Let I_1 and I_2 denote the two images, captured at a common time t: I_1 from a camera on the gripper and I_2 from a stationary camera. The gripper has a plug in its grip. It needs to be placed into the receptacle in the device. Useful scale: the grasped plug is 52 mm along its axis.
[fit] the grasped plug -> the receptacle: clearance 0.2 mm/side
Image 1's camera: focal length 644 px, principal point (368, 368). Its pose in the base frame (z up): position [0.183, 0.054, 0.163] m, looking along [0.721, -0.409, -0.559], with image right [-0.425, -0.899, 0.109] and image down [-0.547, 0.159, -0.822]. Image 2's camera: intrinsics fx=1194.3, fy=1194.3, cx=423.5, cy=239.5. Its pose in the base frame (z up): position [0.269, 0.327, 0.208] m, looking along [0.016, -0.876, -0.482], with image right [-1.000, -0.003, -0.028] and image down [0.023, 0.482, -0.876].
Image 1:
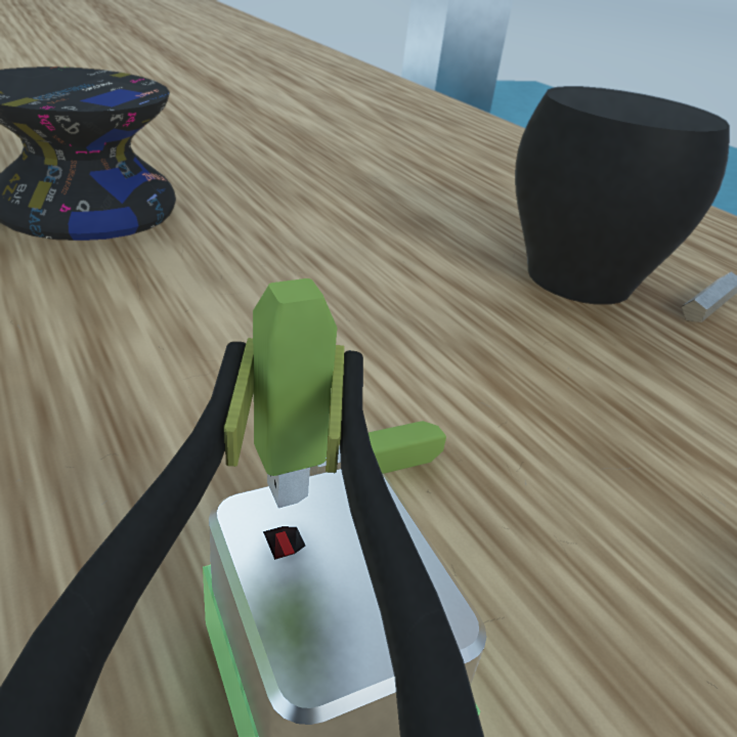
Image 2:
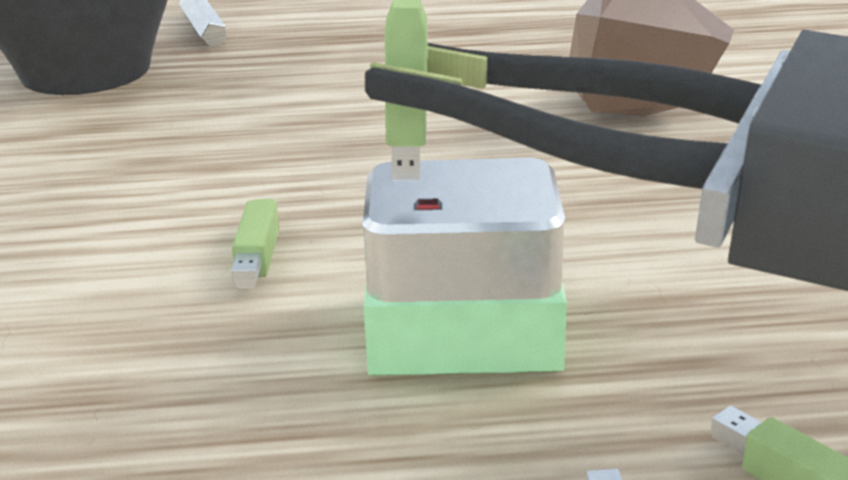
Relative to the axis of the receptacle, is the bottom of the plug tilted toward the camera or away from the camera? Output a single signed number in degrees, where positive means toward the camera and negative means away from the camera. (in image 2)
-2
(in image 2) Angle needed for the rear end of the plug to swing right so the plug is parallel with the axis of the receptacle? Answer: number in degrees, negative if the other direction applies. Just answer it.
-2
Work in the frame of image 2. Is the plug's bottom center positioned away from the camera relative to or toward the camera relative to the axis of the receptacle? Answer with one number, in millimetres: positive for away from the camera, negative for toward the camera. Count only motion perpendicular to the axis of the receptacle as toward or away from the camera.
+2.7
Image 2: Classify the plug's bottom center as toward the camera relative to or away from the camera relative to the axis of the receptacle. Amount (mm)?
away, 2.7 mm
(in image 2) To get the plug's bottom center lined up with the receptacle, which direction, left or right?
right
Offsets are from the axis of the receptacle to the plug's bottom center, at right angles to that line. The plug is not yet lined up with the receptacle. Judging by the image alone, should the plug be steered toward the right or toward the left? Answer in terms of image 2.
Toward the right
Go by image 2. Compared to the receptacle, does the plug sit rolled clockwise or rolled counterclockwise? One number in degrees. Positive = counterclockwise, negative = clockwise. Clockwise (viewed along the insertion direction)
-1
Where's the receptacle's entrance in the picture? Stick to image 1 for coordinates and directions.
(285, 540)
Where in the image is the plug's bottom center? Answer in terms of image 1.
(288, 491)
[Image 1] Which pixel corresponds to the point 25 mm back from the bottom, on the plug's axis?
(291, 406)
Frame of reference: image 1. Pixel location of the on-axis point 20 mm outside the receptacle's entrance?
(288, 474)
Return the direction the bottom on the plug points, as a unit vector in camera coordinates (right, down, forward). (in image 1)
[-0.10, 0.80, 0.60]
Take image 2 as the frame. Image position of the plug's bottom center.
(405, 174)
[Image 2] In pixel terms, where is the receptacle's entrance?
(428, 204)
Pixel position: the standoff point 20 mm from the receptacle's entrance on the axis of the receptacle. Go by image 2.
(426, 141)
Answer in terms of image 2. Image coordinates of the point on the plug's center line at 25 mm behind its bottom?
(406, 94)
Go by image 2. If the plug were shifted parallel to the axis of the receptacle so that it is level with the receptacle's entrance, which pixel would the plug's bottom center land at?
(407, 200)
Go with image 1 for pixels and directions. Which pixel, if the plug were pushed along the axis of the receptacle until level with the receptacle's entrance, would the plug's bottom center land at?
(286, 517)
